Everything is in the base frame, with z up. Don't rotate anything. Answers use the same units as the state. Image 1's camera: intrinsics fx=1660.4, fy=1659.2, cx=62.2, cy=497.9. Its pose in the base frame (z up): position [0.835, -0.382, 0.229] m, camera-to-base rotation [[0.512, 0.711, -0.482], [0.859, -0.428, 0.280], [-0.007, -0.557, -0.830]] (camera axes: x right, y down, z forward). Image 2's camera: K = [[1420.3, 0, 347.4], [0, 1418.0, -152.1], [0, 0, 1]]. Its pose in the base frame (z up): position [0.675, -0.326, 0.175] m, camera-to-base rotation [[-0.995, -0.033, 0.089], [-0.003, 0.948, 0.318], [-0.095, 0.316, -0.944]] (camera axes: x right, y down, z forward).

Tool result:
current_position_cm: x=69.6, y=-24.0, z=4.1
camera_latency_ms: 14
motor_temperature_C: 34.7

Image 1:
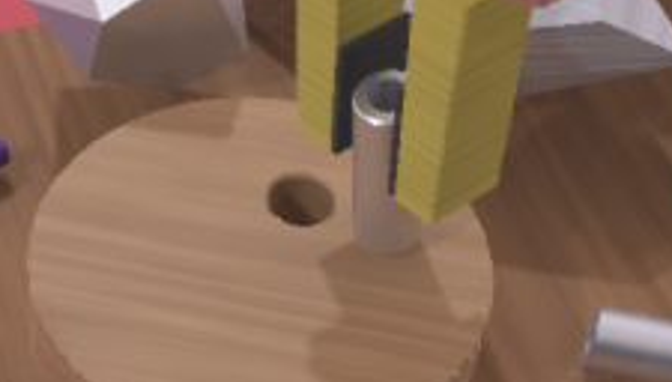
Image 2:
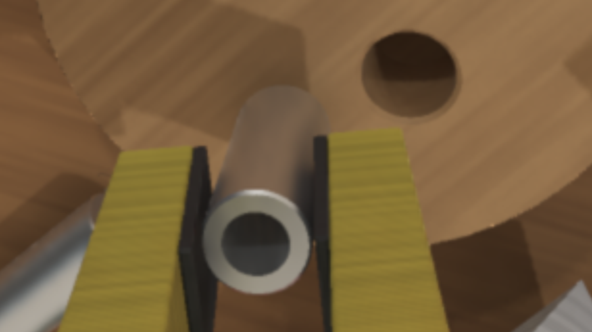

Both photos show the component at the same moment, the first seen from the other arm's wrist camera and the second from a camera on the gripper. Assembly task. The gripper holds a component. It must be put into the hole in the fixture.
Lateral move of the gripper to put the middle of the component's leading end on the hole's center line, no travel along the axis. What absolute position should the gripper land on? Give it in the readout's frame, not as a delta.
x=68.1, y=-24.6, z=4.1
